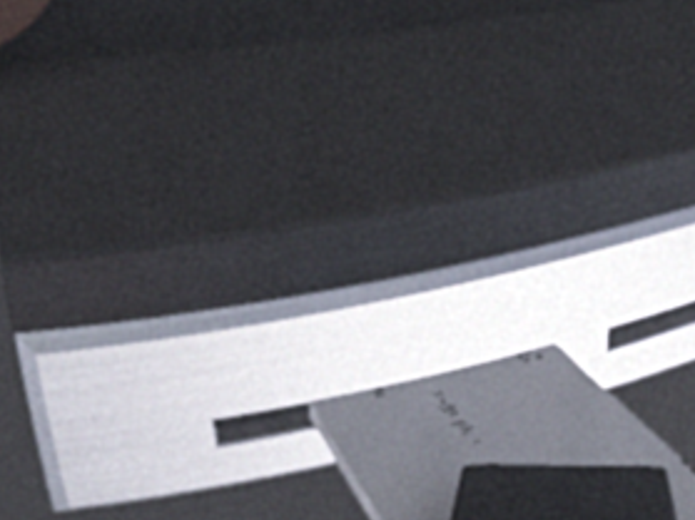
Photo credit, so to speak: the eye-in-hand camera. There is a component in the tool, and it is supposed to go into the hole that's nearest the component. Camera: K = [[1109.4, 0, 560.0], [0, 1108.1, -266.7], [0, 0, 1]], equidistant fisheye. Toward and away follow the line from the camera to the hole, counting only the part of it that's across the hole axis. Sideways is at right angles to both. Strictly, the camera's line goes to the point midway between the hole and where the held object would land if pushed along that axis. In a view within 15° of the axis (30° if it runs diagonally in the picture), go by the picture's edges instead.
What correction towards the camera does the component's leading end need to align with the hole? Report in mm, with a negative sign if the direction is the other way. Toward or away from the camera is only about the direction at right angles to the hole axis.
-6

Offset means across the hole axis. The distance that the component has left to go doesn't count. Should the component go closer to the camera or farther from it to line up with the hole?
Farther

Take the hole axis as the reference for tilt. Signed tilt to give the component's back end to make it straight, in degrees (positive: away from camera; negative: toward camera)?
-2°

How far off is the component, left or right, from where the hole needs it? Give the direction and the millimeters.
9 mm right

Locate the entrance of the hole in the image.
(338, 410)

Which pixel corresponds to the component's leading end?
(436, 379)

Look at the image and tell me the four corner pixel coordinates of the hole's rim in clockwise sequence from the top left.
(213, 420), (453, 370), (454, 395), (217, 446)

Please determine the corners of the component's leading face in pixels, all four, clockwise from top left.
(308, 399), (554, 340), (554, 357), (309, 417)

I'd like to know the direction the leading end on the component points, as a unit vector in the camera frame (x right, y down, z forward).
[-0.50, -0.06, 0.87]

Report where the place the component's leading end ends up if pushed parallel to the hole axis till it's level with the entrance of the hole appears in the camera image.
(389, 323)

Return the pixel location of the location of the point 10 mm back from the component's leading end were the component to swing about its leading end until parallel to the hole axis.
(487, 437)
